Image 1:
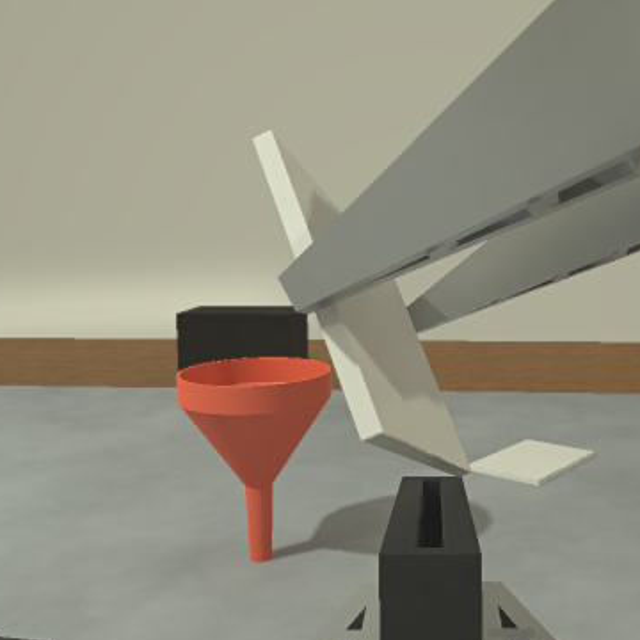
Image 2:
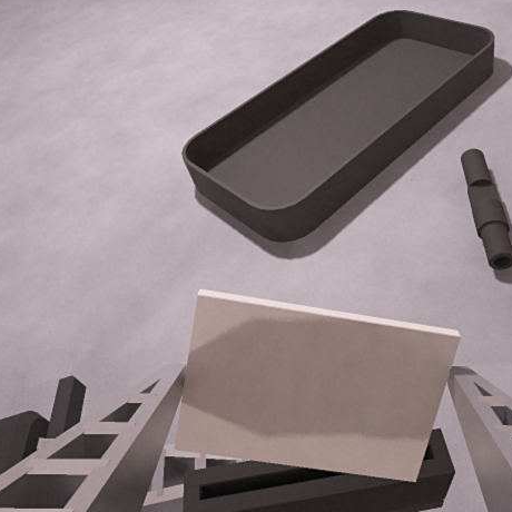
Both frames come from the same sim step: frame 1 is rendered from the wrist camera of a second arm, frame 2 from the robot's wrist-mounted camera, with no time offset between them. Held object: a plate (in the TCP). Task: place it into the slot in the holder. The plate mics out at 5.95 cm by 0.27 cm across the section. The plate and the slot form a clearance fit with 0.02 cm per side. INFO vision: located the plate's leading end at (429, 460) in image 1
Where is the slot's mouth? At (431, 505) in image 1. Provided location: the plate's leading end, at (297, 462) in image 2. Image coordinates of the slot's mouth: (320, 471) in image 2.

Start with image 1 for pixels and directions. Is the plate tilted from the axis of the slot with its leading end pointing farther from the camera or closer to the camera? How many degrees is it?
15.9° closer
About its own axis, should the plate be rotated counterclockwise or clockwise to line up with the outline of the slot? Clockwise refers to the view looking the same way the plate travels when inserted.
Counterclockwise
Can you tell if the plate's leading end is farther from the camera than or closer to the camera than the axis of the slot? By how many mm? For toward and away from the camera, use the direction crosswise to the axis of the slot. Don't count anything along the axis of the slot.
5.7 mm closer
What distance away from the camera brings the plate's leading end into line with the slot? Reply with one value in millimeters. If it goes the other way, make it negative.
5.7
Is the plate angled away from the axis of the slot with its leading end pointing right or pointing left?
Right
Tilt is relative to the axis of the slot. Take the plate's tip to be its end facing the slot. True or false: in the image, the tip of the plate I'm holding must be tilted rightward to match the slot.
False
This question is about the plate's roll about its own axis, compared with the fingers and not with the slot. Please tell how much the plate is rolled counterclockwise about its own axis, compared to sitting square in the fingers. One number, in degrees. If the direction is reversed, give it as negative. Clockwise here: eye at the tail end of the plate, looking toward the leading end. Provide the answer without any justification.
2.3
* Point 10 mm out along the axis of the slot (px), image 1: (430, 438)
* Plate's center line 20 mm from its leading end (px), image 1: (382, 337)
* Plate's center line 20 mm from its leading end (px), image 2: (313, 394)
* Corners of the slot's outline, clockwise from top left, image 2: (200, 486), (430, 446), (434, 458), (200, 499)
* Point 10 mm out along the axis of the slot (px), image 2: (320, 454)
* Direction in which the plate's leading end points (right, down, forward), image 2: [-0.20, 0.94, 0.27]
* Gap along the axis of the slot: 7.3 mm
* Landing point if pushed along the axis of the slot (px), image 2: (297, 475)
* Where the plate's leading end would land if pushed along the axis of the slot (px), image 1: (430, 511)
